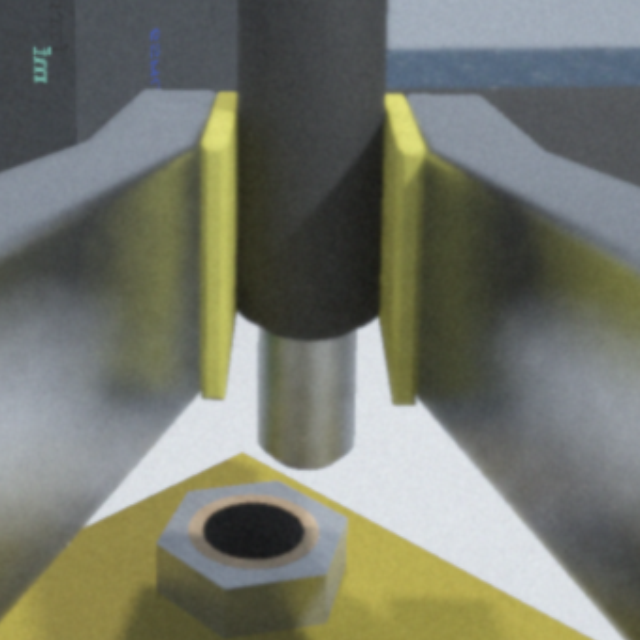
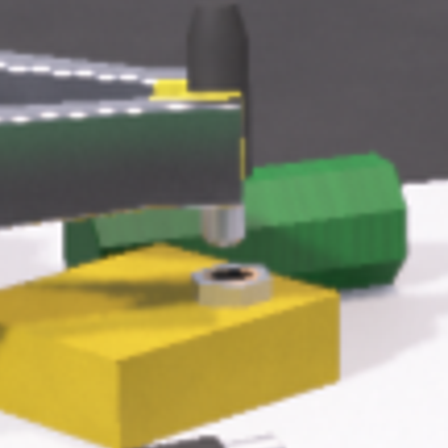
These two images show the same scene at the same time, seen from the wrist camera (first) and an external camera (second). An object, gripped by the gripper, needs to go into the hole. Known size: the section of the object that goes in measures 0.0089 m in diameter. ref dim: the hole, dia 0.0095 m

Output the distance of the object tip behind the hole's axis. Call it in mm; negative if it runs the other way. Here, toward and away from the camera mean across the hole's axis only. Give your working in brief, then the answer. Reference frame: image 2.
Image 2: leading end at (223,242), hole at (231,275)
Image 1: leading end at (305,452), hole at (253,530)
Let g be the gap along the axis, d the offset away from image 2's camera, and s the offset to the right in image 2
s ≈ -1.5 mm
In image 2 it looks 6.9 mm out along the axis: 0.96 g + 0.28 d = 6.9
In image 1 it looks 4.6 mm across the axis (right is positive): -1.0 d - 0.04 s = 4.6
Solving: g = 8.5 mm, d = -4.5 mm
So: -4.5
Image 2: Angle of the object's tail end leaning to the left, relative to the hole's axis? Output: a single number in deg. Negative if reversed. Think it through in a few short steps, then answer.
Leading end at (223,242)
30 mm back along its center line: (219,98)
If it were straight, that would be at (220,98)
The difference has a component of 1.5 px to the left
At about 4.85 px/mm, that's 1.5 / 4.85 = 0.3 mm
Its tail end leans asin(0.3 / 30) = 1° that way, so its leading end points to the right
So: 1
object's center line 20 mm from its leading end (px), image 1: (308,241)
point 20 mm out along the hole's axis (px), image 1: (255,324)
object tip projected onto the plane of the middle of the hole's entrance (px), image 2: (224,281)
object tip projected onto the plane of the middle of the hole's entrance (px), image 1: (304,539)
